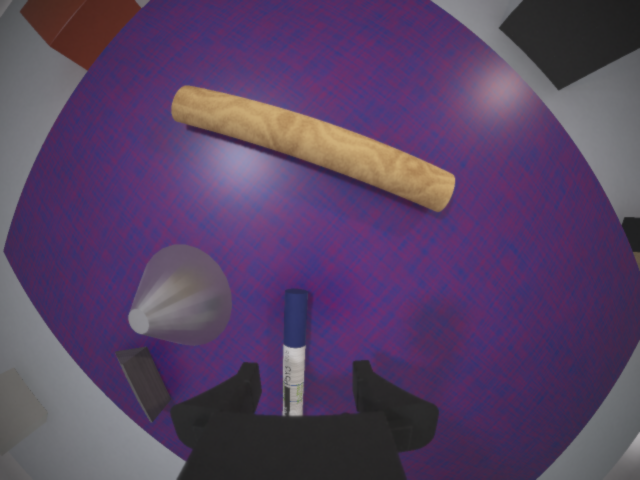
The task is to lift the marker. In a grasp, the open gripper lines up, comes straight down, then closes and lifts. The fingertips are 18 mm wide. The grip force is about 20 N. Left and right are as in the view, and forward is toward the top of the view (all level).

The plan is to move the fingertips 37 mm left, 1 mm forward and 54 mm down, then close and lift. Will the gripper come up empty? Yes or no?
Yes

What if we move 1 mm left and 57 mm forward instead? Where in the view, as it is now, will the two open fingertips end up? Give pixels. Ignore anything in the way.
[251, 278] and [353, 275]

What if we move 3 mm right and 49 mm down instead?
[277, 343] and [348, 341]

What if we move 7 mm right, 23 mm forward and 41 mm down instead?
[280, 317] and [357, 315]

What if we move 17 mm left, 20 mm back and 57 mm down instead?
[254, 361] and [321, 361]
